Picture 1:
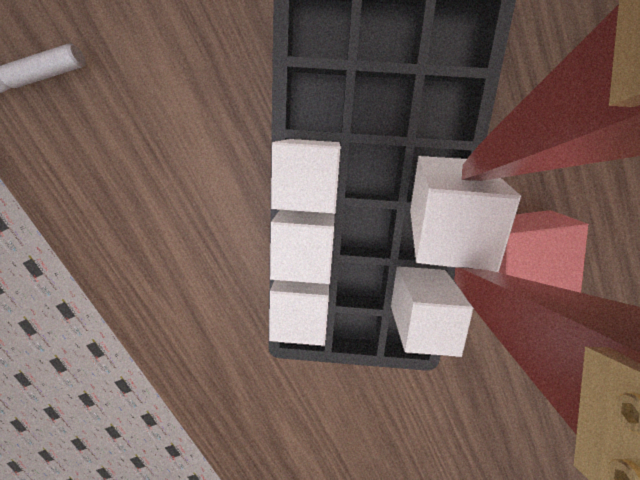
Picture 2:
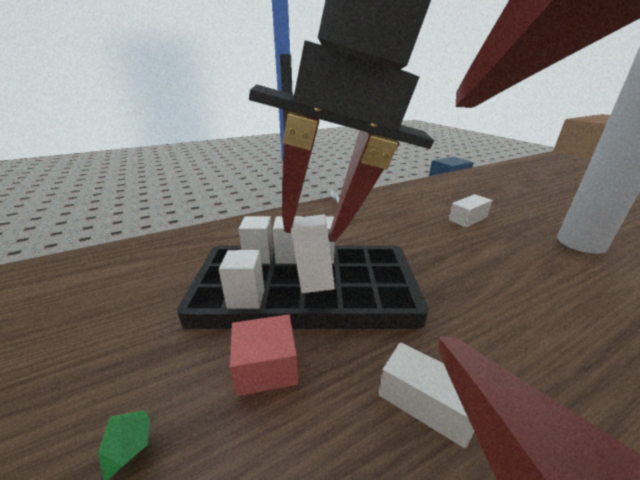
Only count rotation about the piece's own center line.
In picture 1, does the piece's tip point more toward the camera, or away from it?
away
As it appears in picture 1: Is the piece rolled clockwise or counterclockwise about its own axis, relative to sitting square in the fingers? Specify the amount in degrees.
clockwise, 3°
